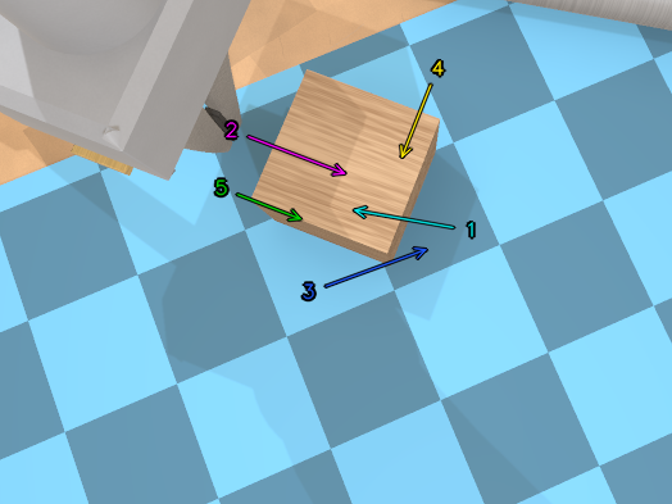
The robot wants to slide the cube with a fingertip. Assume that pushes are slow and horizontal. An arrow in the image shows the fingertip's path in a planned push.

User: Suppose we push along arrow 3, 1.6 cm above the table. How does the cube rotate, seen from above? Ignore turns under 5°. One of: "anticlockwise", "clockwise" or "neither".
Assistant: anticlockwise
